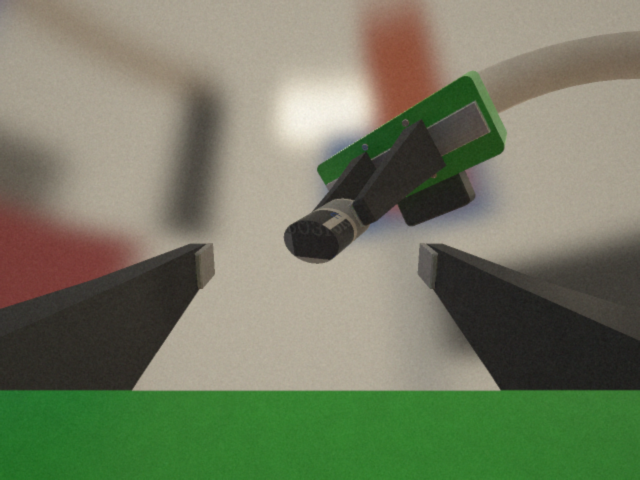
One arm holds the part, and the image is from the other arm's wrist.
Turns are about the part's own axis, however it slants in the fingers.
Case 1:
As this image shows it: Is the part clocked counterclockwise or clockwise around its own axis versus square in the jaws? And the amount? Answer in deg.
Clockwise, 24°
